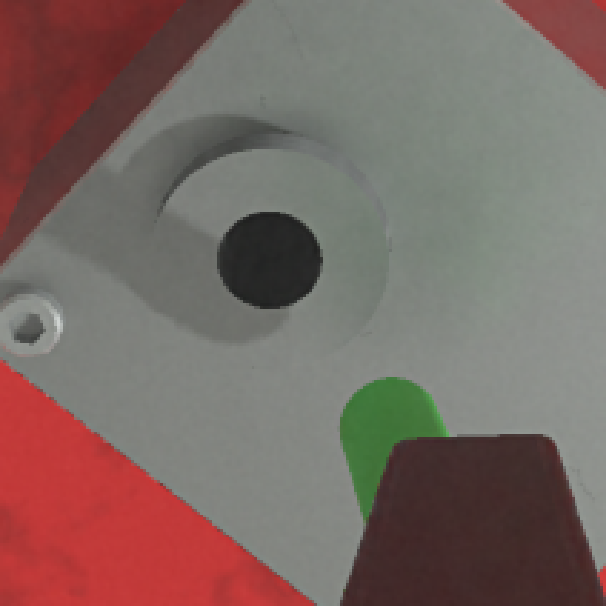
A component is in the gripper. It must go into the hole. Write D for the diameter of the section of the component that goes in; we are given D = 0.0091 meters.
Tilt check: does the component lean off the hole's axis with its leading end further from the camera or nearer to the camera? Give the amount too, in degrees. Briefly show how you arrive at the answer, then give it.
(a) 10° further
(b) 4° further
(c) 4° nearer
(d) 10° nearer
Leading end at (389, 424)
10 mm back along its center line: (402, 462)
If it were straight, that would be at (387, 481)
The difference has a component of 19.1 px nearer to the camera
At about 10.63 px/mm, that's 19.1 / 10.63 = 1.8 mm
Its back end leans asin(1.8 / 10) = 10° that way, so its leading end points further from the camera
Answer: a
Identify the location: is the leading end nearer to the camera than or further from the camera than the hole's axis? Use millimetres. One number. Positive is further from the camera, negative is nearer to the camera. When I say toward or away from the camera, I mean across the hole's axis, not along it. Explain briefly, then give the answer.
Leading end at (389, 424), hole at (269, 260)
Gap along the axis ≈ 12.2 mm
Pushed straight in, it lands at (390, 362)
Its miss has a component of 92.5 px further from the camera
Scale that way ≈ 9.76 px/mm
Offset = 92.5 / 9.76 = 9.5 mm
Answer: 9.5
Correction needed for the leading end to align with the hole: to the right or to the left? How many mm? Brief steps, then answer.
Leading end at (389, 424), hole at (269, 260)
Gap along the axis ≈ 12.2 mm
Pushed straight in, it lands at (390, 362)
Its miss has a component of 129.2 px to the right
Scale that way ≈ 10.61 px/mm
Offset = 129.2 / 10.61 = 12.2 mm
Answer: 12.2 mm left
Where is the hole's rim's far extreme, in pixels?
(265, 308)
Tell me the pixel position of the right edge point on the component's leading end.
(430, 426)
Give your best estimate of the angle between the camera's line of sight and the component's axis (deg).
19
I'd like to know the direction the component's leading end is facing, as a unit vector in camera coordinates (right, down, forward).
[-0.15, -0.08, 0.99]
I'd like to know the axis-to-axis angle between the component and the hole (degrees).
12
